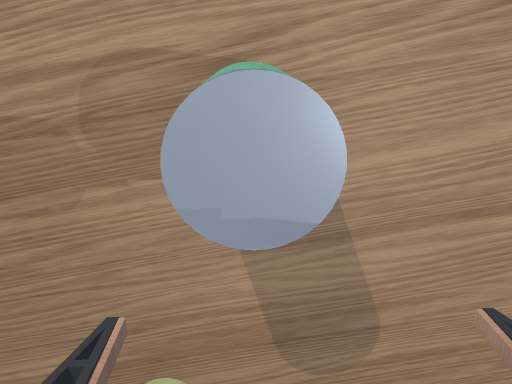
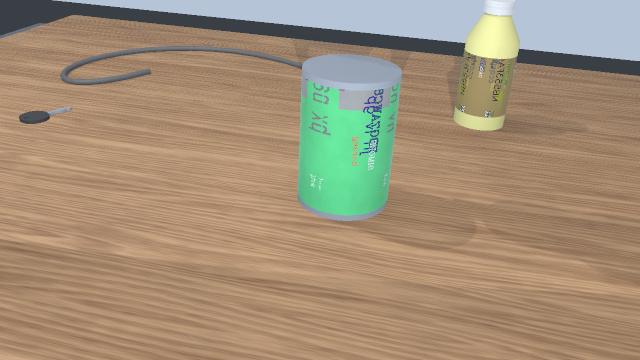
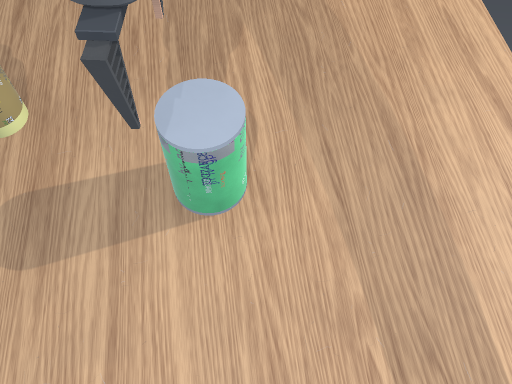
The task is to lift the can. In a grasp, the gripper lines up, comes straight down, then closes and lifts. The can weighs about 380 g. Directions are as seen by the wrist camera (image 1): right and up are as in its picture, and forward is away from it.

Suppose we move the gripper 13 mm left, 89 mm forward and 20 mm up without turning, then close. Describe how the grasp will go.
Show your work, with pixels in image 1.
Open fingertips: (157, 225) and (353, 221)
Their height above the table: 79 mm
Way in: clear.
The fingers overlap it by 31 mm from their tips.
They meet a corner or a slope.
That's too steep for friction to hold.
Answer: It slips out as the fingers close.
